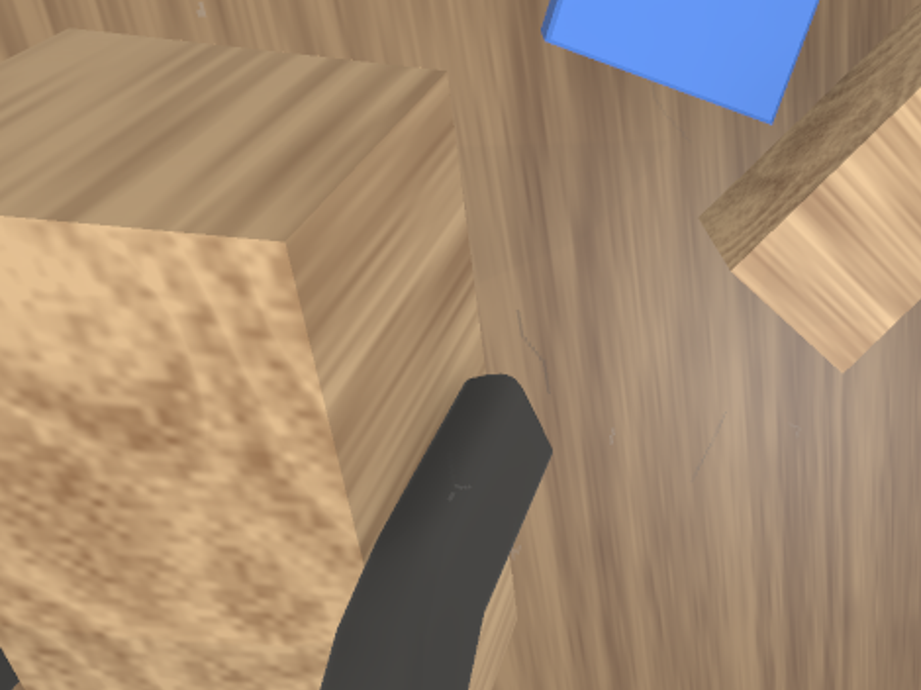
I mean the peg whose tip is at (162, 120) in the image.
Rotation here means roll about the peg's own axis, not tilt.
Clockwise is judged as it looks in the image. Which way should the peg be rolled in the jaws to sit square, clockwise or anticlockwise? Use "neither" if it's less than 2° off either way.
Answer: Clockwise
